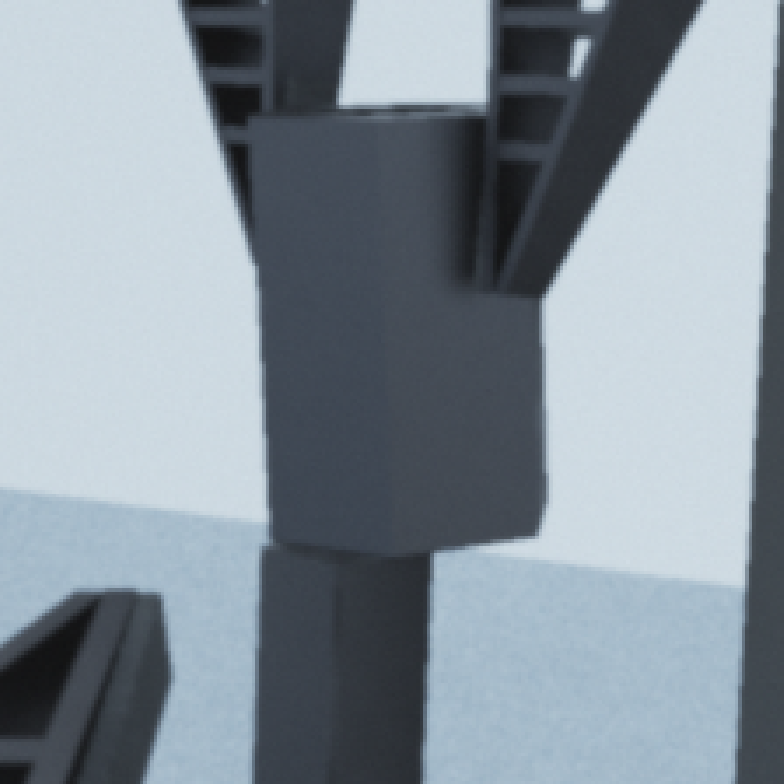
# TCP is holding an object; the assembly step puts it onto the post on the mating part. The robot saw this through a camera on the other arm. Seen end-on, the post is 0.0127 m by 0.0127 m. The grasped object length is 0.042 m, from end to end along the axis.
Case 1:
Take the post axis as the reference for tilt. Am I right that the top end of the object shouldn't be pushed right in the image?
No

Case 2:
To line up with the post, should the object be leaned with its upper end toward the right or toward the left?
Its upper end should be leaned toward the right.

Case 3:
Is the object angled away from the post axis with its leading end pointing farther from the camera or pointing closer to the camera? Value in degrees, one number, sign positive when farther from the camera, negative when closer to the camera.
+4

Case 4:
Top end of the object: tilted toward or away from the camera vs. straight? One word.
toward

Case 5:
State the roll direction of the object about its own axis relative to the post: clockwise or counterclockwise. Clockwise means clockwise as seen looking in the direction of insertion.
Clockwise

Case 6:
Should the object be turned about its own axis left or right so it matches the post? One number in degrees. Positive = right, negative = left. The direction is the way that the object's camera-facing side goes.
+18

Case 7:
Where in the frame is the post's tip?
(347, 549)

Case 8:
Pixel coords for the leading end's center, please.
(413, 522)

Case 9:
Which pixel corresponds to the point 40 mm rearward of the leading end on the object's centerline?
(398, 126)

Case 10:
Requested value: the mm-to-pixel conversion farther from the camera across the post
1.8

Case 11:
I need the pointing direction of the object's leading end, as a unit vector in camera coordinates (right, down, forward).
[0.02, 0.99, 0.17]

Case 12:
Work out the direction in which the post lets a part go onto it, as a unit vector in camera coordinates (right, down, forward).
[-0.05, 0.99, 0.09]

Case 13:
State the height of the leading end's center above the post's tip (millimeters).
2.0 mm

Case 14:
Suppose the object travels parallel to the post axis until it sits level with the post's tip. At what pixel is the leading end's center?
(412, 542)
